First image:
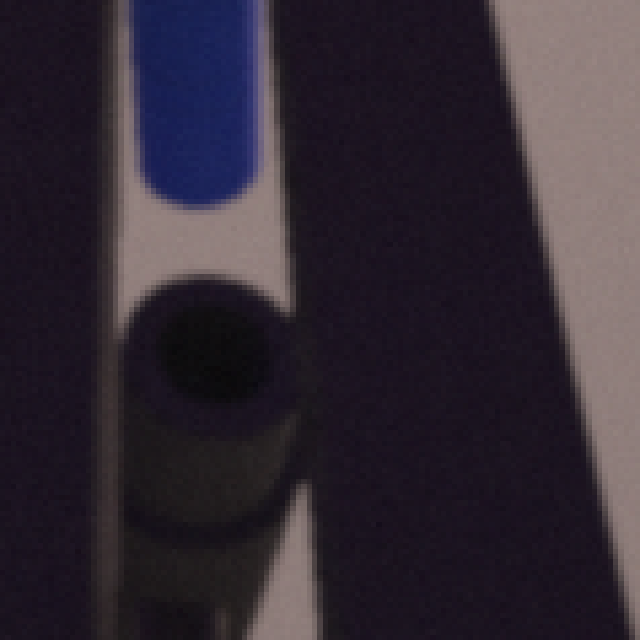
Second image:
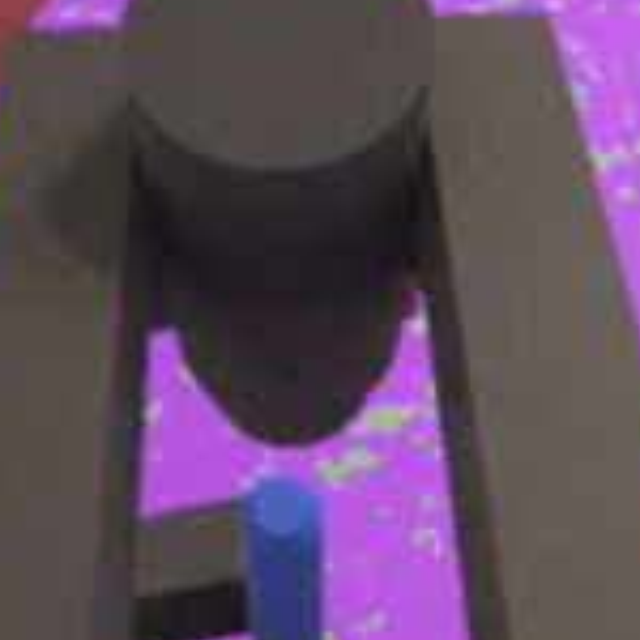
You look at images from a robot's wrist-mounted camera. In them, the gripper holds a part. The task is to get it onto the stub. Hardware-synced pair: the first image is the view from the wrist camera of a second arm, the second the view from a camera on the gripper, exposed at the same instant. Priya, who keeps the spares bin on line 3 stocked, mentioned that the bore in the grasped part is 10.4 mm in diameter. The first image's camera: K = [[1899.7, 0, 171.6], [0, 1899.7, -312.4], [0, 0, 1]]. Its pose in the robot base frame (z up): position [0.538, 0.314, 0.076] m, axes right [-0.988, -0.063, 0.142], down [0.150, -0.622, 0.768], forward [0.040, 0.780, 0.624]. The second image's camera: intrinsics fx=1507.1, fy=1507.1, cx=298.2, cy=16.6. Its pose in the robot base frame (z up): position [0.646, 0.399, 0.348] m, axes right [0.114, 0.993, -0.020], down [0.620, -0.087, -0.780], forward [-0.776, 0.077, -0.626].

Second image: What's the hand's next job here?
Swing the part's back end 11° away from the camera, pivoting on its leading end. Shift the part 0.17 cm left and 0.10 cm towards the camera. Then push it straight on.
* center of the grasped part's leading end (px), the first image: [215, 353]
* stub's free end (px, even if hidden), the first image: [199, 171]
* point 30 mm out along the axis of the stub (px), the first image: [207, 387]
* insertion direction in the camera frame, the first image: [-0.03, -0.79, -0.62]
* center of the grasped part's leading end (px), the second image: [290, 367]
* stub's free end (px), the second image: [281, 507]
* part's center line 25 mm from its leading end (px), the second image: [286, 261]
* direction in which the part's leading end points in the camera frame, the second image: [0.01, 0.56, 0.83]
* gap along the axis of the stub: 2.76 cm
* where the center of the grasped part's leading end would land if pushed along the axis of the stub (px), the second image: [295, 498]
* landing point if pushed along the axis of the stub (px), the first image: [208, 152]
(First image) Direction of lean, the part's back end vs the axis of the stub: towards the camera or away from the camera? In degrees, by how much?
1° towards
